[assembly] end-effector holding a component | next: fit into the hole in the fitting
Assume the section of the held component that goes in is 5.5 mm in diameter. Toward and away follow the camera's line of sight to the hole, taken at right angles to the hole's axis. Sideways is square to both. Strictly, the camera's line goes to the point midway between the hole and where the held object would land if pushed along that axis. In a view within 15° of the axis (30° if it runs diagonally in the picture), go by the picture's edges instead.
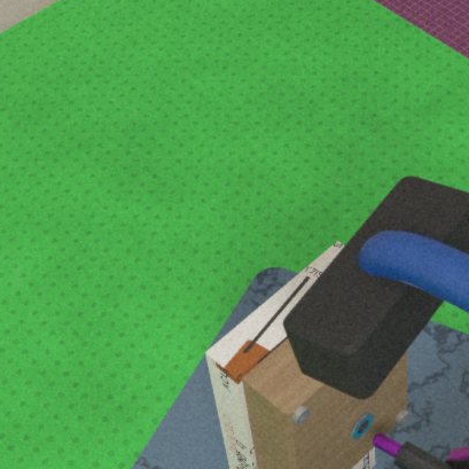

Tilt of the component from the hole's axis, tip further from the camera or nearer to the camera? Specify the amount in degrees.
nearer, 3°
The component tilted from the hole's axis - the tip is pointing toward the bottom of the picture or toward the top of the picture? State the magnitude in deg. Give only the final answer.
down, 8°
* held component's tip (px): [375, 438]
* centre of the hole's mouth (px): [363, 427]
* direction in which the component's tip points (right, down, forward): [-0.77, -0.38, 0.51]
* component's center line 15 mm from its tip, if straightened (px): [407, 464]
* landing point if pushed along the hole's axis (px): [361, 427]
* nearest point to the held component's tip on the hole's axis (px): [376, 437]
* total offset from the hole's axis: 1 mm
